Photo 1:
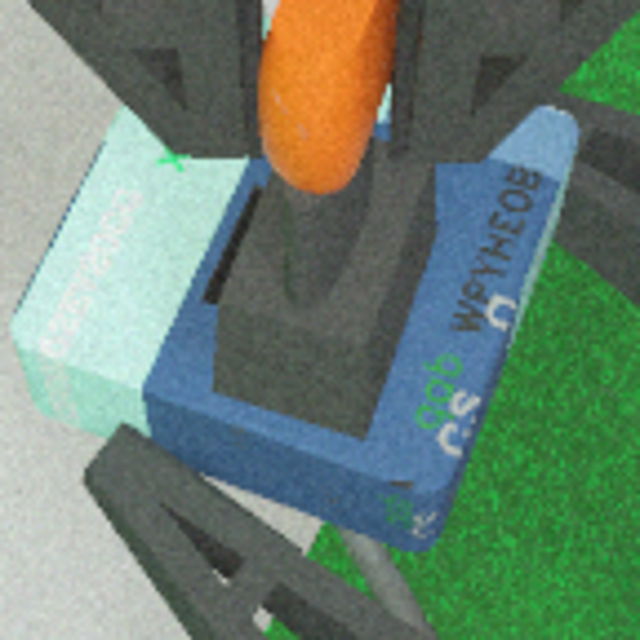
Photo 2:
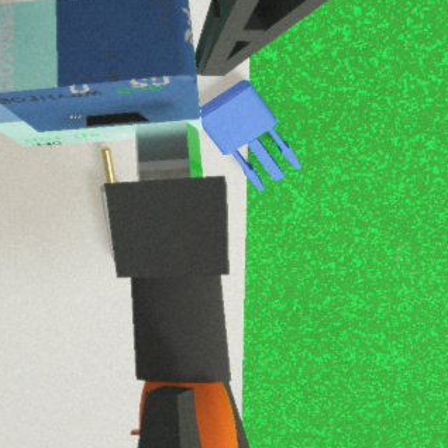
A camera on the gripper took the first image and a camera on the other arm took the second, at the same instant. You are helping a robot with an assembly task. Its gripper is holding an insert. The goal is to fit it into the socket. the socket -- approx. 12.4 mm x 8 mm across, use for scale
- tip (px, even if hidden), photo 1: [325, 362]
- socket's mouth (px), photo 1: [271, 256]
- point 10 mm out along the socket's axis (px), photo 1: [269, 201]
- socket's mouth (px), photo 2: [115, 119]
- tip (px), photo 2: [163, 127]
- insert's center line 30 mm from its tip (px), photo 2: [178, 317]
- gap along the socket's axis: 4 mm
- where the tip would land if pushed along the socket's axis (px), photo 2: [161, 102]
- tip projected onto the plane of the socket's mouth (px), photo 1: [324, 382]
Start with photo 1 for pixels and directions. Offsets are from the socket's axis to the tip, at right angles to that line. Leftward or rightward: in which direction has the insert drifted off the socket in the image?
Rightward
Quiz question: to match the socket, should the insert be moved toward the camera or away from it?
Away from it
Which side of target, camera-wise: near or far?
Near.
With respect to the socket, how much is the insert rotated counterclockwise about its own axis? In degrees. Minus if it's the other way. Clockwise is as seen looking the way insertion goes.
3
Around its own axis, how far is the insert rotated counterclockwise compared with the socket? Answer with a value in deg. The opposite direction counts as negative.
3
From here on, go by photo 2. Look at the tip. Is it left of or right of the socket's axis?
right
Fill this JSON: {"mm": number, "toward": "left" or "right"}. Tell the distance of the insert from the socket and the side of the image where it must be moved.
{"mm": 8, "toward": "left"}
